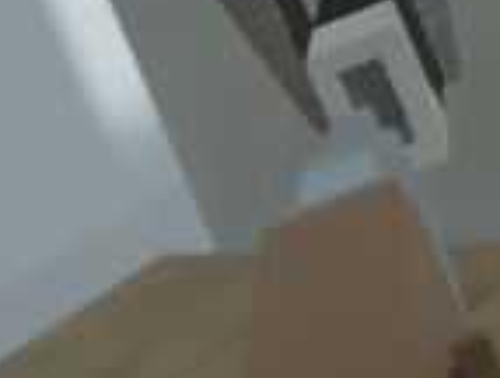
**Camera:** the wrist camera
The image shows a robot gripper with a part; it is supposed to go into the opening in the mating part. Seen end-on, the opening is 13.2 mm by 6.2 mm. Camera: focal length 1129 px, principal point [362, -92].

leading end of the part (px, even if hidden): [369, 155]
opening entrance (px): [377, 109]
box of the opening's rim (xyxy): [337, 57, 418, 160]
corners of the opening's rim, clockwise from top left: [337, 75], [380, 57], [418, 144], [375, 160]
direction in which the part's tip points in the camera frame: [-0.01, -0.18, 0.98]
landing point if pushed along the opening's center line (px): [371, 113]
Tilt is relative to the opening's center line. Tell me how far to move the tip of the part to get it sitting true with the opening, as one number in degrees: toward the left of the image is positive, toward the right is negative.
-2°
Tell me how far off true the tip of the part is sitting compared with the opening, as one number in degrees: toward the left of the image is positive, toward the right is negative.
2°
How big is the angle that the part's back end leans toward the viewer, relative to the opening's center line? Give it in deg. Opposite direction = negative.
1
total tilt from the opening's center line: 2°
